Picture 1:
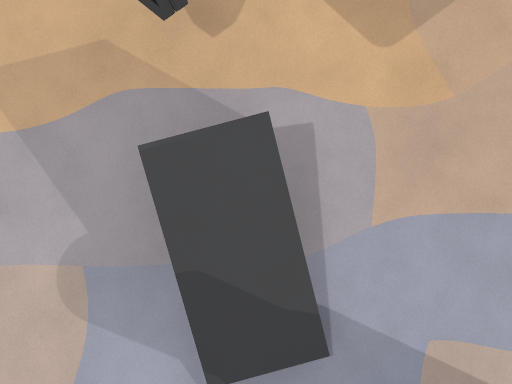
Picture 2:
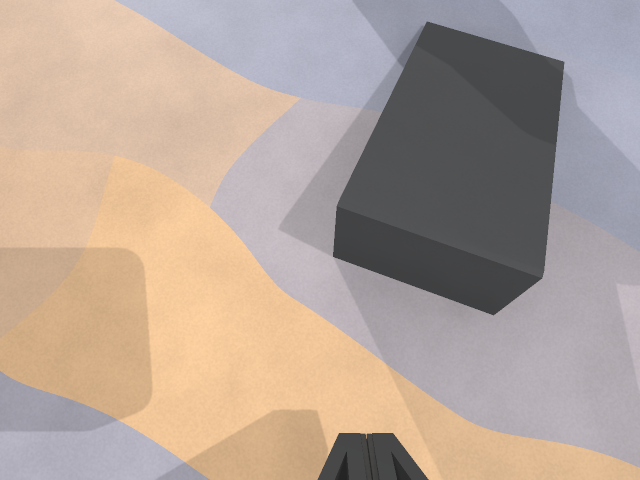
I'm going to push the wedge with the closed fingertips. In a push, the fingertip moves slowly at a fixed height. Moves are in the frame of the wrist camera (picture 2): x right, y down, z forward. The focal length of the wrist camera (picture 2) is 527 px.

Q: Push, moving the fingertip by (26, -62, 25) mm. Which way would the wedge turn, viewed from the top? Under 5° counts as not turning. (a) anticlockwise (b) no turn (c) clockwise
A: b
